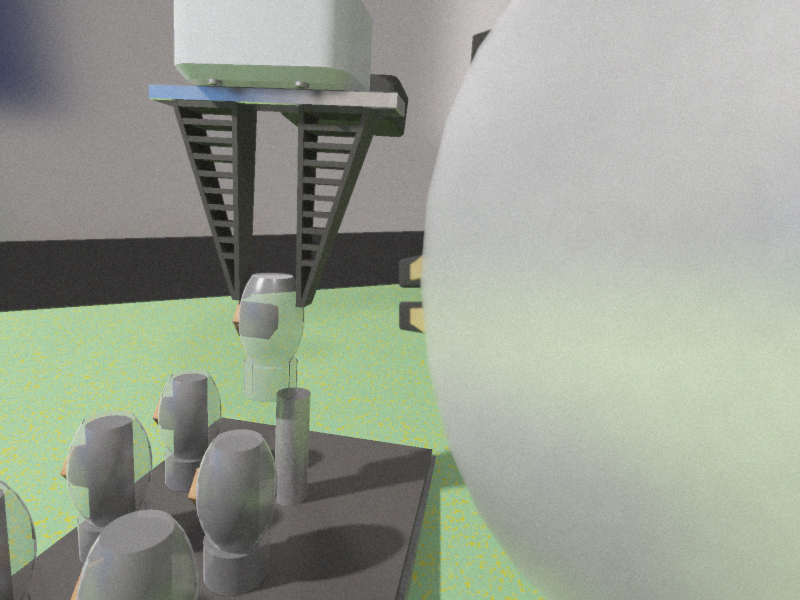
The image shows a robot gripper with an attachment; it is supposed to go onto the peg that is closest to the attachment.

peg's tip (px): (293, 393)
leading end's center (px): (270, 392)
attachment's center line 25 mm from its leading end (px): (271, 338)
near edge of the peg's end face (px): (294, 399)
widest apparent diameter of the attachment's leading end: 53 px
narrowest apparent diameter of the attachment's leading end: 19 px
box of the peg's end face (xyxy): [276, 387, 310, 399]
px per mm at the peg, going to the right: 2.3
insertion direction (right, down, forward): [-0.07, 0.98, 0.19]
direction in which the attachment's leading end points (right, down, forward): [-0.07, 0.98, 0.19]

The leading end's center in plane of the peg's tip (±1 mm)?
yes
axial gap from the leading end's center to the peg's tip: 0 mm
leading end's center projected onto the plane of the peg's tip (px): (270, 392)
